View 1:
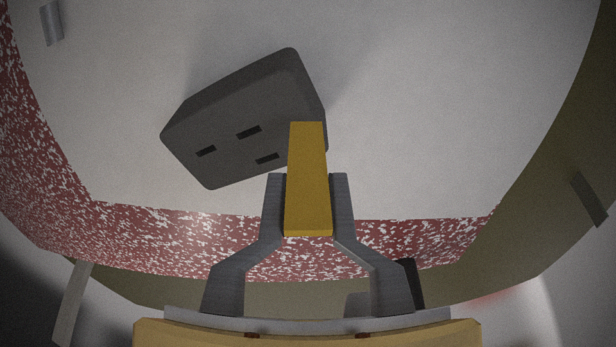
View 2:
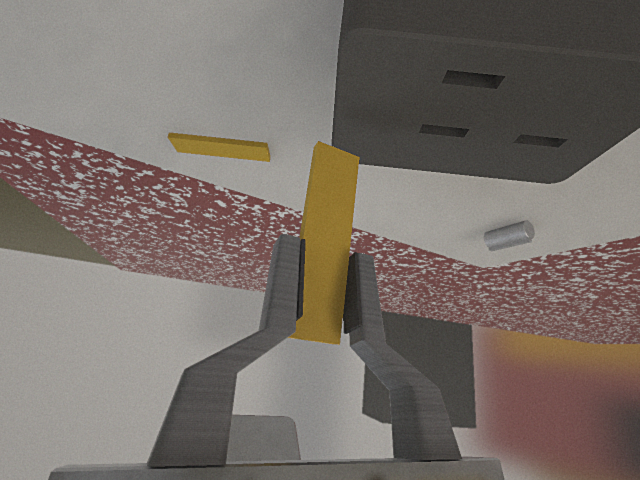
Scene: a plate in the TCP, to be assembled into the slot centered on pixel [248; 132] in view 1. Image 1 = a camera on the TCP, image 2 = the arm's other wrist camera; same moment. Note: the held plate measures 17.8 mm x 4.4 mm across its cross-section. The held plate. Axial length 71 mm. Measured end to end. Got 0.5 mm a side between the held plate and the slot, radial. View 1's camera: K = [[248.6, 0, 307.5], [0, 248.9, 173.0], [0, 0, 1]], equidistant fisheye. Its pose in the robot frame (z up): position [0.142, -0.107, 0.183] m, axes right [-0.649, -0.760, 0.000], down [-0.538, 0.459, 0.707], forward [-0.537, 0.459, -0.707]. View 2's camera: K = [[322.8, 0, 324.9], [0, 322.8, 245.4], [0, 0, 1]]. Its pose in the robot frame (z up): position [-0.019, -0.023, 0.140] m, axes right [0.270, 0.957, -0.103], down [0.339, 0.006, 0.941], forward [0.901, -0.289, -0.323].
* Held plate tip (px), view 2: (336, 151)
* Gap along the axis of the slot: 15.3 mm
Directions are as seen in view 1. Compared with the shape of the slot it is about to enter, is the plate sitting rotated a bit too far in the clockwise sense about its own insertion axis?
Yes
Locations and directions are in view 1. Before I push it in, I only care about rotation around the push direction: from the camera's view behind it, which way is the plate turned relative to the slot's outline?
Clockwise
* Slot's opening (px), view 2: (443, 131)
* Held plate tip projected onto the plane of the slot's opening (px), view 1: (306, 110)
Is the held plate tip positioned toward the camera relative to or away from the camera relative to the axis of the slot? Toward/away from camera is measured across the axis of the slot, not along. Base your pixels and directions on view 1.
Toward
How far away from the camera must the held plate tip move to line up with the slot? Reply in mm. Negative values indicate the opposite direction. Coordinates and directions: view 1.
24.6
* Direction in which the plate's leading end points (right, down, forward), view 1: [-0.02, -0.70, 0.71]
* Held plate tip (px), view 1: (306, 124)
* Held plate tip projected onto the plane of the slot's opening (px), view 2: (340, 119)
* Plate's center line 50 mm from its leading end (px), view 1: (307, 190)
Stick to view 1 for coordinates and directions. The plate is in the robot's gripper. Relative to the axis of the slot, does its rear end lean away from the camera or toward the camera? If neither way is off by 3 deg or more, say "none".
none
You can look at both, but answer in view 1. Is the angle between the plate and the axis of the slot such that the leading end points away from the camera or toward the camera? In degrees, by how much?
Away, 1 deg
